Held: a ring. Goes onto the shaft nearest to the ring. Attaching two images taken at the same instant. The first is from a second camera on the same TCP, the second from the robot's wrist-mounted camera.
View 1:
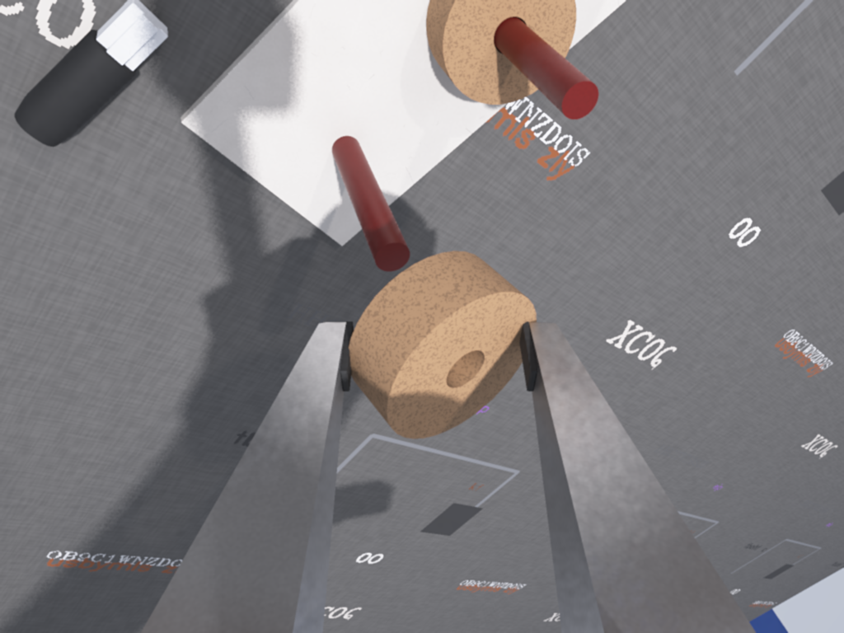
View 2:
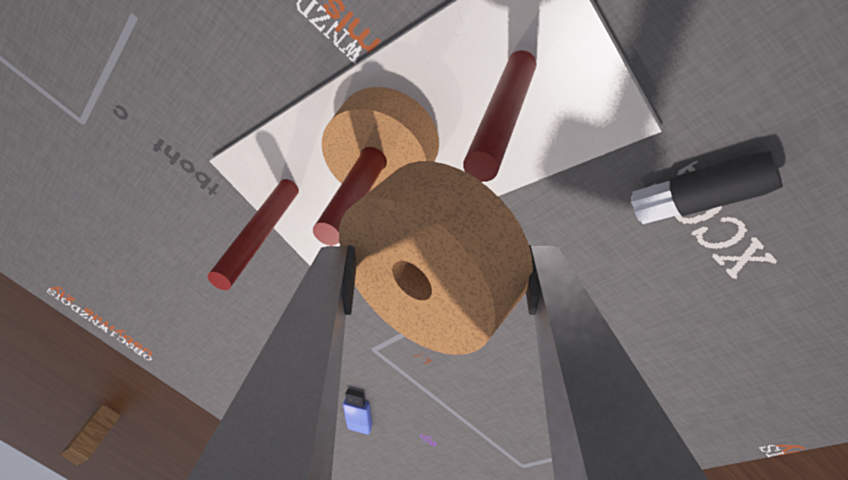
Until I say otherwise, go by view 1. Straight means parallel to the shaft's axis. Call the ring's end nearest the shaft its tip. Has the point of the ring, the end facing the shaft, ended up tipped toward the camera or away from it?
Toward the camera

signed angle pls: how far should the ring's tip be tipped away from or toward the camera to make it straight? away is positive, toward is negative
+6°

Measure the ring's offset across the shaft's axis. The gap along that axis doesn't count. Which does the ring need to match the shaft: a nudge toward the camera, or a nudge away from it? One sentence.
It needs a nudge away from the camera.

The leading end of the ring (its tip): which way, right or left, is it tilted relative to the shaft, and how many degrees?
Left, 17°

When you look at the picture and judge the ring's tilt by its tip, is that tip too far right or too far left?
The tip is too far left.

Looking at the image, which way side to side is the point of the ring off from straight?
Left
